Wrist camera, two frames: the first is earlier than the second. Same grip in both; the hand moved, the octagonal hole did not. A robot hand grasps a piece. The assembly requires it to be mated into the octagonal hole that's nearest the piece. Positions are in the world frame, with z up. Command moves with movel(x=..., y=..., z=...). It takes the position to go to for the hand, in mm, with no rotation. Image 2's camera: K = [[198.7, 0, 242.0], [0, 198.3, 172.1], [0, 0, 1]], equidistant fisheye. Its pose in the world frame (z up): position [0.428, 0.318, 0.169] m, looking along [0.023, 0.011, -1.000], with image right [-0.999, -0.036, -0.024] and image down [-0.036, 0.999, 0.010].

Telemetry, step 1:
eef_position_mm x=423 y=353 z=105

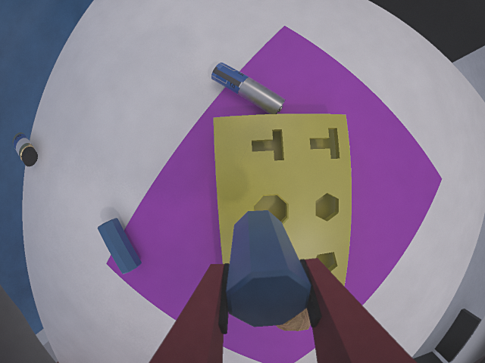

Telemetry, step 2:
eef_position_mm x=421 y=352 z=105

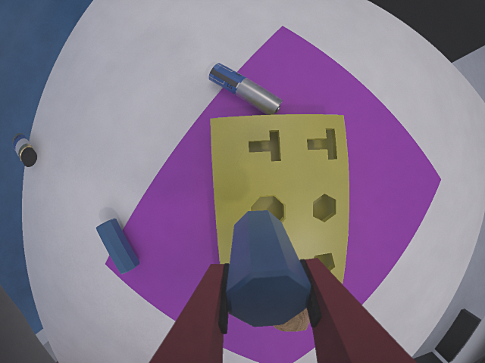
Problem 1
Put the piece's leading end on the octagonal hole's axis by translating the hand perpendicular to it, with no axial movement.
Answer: movel(x=412, y=351, z=105)
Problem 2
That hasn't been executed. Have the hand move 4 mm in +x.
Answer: movel(x=425, y=352, z=105)
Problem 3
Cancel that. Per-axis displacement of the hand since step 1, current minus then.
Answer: x=-2 y=-1 z=0
